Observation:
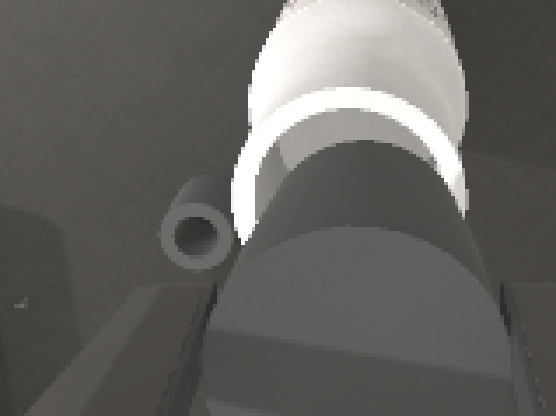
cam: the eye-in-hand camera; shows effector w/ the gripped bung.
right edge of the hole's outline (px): (445, 207)

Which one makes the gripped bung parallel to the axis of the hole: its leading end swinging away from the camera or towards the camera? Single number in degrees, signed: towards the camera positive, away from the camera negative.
0
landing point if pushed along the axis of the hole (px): (366, 180)
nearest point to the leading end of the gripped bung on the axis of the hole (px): (344, 255)

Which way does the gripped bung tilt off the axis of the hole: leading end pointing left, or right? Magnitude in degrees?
0 degrees
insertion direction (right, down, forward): [0.00, -0.26, 0.97]
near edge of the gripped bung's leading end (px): (370, 140)
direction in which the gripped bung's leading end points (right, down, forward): [0.00, -0.26, 0.97]
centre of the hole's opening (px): (349, 201)
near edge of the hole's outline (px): (355, 108)

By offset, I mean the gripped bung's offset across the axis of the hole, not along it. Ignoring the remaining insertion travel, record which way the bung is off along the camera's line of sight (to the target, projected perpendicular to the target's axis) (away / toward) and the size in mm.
Toward, 3.5 mm

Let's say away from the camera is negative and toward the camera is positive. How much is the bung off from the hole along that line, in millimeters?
+3.5 mm
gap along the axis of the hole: 20.6 mm
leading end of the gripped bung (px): (364, 232)
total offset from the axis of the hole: 4.2 mm
